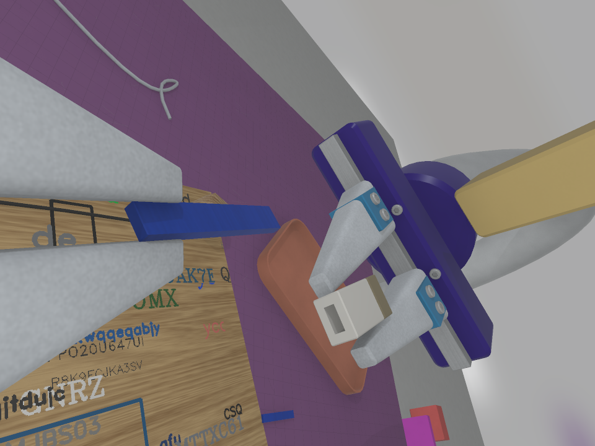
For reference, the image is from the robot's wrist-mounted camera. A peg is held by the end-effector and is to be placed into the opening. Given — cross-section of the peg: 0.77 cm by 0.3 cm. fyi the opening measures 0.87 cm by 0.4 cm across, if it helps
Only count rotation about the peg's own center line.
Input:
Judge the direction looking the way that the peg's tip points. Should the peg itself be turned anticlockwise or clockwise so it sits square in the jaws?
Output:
clockwise
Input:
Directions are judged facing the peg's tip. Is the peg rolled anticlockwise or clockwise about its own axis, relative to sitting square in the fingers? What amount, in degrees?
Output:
clockwise, 32 degrees
